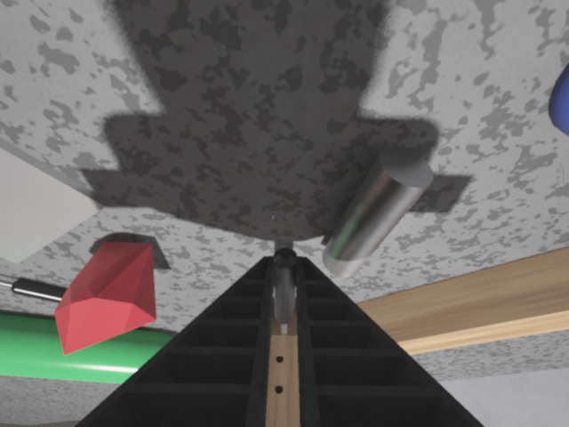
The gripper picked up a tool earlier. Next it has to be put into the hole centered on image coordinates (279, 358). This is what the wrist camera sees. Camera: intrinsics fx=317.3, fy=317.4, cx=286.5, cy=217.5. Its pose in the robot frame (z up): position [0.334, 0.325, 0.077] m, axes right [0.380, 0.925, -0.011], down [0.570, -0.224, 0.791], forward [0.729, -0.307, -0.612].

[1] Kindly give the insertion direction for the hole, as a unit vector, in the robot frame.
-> [0.91, -0.41, 0.00]

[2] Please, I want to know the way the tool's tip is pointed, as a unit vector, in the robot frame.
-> [0.92, -0.39, 0.08]

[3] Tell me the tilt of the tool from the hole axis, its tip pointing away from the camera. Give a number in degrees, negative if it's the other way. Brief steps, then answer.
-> Tip at (284, 335)
50 mm back along its center line: (285, 272)
If it were straight, that would be at (289, 284)
The difference has a component of 11.9 px away from the camera
At about 2.87 px/mm, that's 11.9 / 2.87 = 4.1 mm
Its tail end leans asin(4.1 / 50) = 5° that way, so its tip points towards the camera
Answer: -5

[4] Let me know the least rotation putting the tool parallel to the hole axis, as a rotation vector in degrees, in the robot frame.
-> [2, 4, -1]

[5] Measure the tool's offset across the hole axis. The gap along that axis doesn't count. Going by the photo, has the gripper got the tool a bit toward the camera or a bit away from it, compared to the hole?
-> A bit away from the camera, 7.0 mm.

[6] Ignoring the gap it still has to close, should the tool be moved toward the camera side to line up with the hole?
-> Yes

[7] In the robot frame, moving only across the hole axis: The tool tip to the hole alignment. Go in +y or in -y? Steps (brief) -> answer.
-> Move right ≈ -1.1 mm, along [0.41, 0.91, 0.07]
Move away from the camera ≈ -7.0 mm, along [0.03, 0.06, -1.00]
y: -1.1 × 0.91 + -7.0 × 0.06 = -1.4 mm
Answer: -y

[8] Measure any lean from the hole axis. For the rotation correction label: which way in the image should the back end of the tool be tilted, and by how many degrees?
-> Right, 2°

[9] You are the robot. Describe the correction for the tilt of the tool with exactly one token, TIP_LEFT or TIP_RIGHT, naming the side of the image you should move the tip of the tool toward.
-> TIP_LEFT

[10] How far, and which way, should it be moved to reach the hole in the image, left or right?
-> 1.1 mm left
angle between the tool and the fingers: 66°
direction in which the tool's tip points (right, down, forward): [-0.01, 0.68, 0.74]
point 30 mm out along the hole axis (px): (281, 337)
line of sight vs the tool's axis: 22°

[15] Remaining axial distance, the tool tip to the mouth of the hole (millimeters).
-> Can't tell exactly from nearly end-on: about 0 to 15 mm. A look from the side would settle it.
